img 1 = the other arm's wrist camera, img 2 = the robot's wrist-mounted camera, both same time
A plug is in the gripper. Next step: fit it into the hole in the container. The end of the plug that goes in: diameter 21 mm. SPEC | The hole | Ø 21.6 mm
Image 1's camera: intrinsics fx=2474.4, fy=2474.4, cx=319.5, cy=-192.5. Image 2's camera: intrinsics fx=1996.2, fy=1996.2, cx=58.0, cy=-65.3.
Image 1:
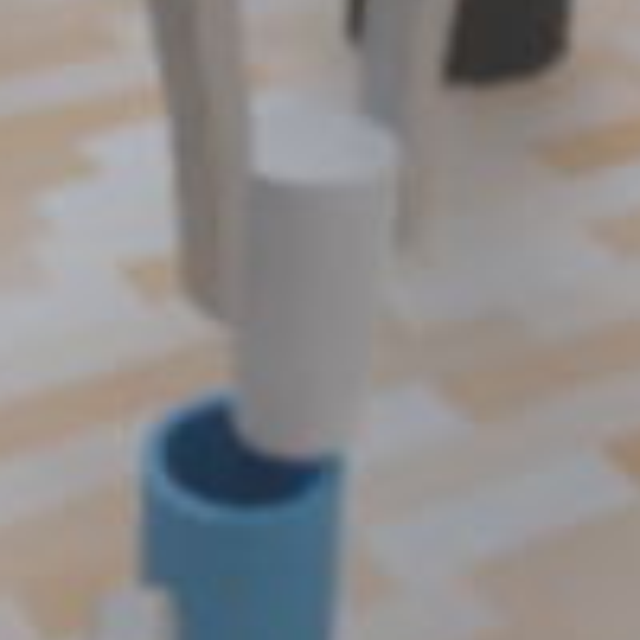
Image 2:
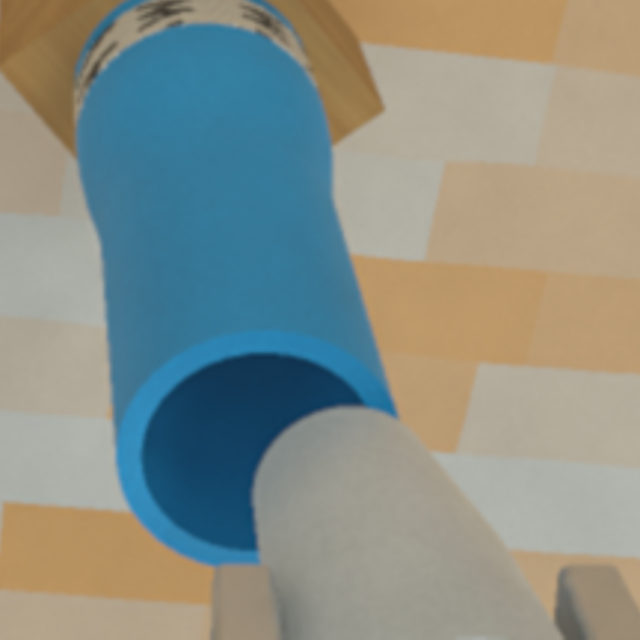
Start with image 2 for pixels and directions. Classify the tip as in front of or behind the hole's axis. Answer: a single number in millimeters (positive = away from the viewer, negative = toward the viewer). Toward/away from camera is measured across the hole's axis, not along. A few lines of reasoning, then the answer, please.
Image 2: tip at (343, 489), hole at (259, 454)
Image 1: tip at (299, 423), hole at (243, 454)
Let g be the gap along the axis, d the offset away from image 2's camera, and s the offset to the right in image 2
s ≈ 6.8 mm
In image 2 it looks 4.3 mm out along the axis: 0.59 g + 0.81 d - 0.02 s = 4.3
In image 1 it looks 4.2 mm out along the axis: 0.78 g - 0.4 d + 0.48 s = 4.2
Solving: g = 2.9 mm, d = 3.4 mm
Final answer: 3.4

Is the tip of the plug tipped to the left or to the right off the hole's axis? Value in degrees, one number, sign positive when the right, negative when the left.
-5

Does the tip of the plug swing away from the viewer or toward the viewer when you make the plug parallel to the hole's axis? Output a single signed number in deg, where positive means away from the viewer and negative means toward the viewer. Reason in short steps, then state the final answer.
If it were straight, the plug would be seen about 37° from end-on
It's seen about 33° from end-on
Its tail end leans 37 - 33 = 4° toward the viewer, so its tip points away from the viewer
Final answer: -4

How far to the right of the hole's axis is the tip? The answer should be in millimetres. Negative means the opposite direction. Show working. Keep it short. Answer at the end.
Tip at (343, 489), hole at (259, 454)
Gap along the axis ≈ 2.9 mm
Pushed straight in, it lands at (339, 470)
Its miss has a component of 74.7 px to the right
Scale that way ≈ 10.99 px/mm
Offset = 74.7 / 10.99 = 6.8 mm
Final answer: 6.8
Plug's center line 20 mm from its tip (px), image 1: (305, 281)
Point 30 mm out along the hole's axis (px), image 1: (252, 256)
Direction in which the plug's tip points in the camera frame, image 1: [-0.04, 0.96, 0.29]
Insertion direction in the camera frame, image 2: [-0.02, -0.36, 0.93]
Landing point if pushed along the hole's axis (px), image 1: (298, 441)
